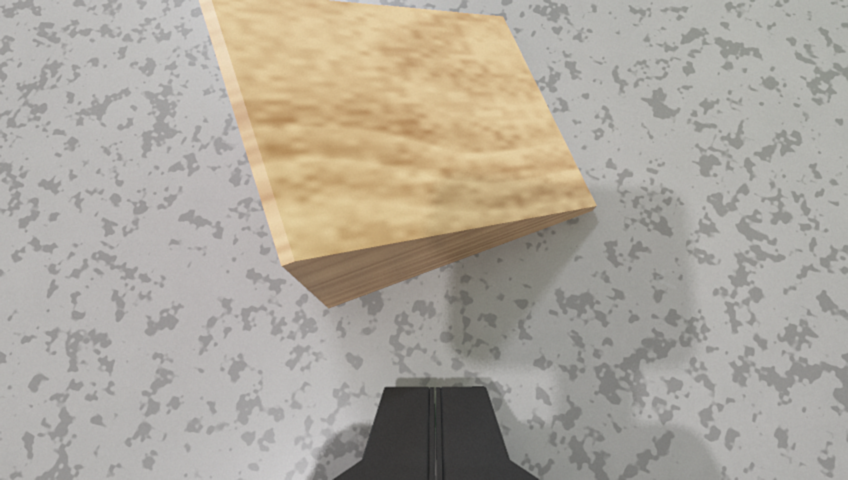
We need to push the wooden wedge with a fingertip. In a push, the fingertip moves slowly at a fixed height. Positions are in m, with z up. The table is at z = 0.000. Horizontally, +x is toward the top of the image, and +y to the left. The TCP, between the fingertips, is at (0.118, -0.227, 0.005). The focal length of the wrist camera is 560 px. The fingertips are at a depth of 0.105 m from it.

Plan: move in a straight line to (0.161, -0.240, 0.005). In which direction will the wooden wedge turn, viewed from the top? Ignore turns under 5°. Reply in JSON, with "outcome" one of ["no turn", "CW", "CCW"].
{"outcome": "CCW"}
